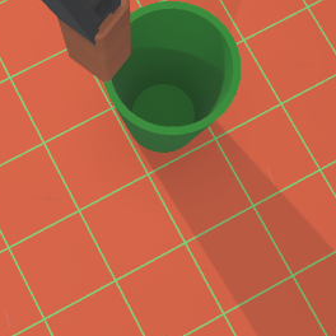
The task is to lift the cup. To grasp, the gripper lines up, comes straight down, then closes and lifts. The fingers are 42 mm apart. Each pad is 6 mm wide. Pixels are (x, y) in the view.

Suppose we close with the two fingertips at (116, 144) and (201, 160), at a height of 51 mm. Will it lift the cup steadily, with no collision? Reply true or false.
false
